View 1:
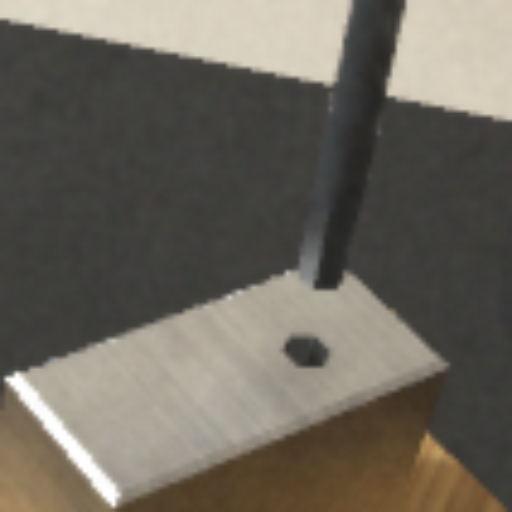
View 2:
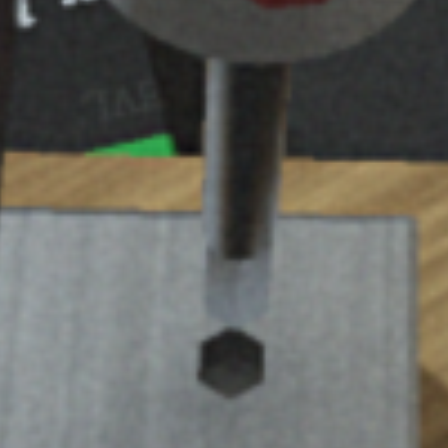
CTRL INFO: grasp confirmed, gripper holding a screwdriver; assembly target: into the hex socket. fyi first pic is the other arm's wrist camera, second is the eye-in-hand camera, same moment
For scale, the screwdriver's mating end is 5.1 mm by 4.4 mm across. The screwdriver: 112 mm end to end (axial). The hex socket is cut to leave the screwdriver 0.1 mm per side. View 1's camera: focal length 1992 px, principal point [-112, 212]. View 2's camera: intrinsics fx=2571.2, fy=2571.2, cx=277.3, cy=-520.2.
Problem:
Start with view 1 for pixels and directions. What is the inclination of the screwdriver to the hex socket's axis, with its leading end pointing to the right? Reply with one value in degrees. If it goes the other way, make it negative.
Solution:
3
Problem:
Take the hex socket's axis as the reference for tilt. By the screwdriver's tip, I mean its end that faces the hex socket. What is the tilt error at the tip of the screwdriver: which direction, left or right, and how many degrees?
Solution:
Right, 3°
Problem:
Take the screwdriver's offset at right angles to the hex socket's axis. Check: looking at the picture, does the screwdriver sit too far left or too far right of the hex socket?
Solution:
Too far left
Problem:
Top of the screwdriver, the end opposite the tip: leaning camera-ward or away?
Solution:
Away
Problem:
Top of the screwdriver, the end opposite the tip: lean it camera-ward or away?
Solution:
Camera-ward
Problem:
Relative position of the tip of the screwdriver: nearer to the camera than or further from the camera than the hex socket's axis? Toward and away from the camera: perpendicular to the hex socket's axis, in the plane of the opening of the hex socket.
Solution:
Further
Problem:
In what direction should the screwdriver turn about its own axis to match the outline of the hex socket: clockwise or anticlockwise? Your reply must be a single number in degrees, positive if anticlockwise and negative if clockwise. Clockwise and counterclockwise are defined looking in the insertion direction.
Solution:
-2
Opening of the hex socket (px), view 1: [306, 351]
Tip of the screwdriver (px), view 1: [319, 279]
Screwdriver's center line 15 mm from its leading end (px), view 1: [345, 156]
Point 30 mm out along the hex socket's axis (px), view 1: [371, 130]
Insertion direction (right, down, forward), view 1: [-0.07, 0.76, 0.65]
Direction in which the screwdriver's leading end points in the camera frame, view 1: [-0.05, 0.83, 0.55]
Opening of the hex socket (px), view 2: [231, 362]
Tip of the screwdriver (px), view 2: [235, 297]
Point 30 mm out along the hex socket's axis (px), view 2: [219, 196]
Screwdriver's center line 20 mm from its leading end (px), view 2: [244, 147]
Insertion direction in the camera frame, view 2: [0.01, 0.61, 0.79]
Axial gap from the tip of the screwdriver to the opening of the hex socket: 9.1 mm
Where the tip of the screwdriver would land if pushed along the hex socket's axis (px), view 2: [238, 343]
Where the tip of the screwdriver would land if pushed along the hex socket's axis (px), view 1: [301, 342]
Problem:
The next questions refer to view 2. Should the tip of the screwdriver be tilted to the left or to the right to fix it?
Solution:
The tip should be tilted to the right.
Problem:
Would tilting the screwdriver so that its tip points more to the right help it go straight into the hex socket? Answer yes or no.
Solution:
yes
